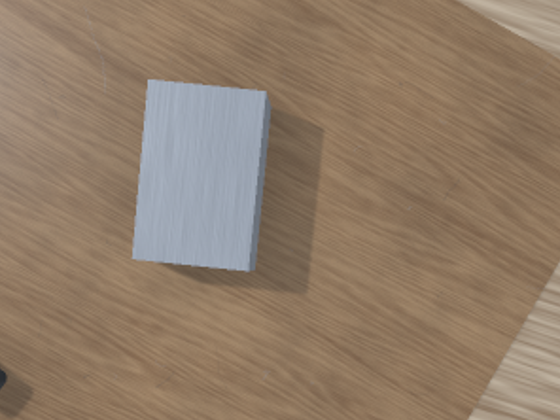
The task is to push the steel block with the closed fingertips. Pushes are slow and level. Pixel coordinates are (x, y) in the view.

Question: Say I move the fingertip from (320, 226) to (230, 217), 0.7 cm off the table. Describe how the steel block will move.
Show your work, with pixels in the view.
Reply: In the view, it goes mostly left.
The center of mass is at (204, 179).
The push's line passes below the center of mass.
Pushing left, below the center of mass, turns it clockwise.
Answer: It slides, and turns clockwise by about 25° (seen from above).
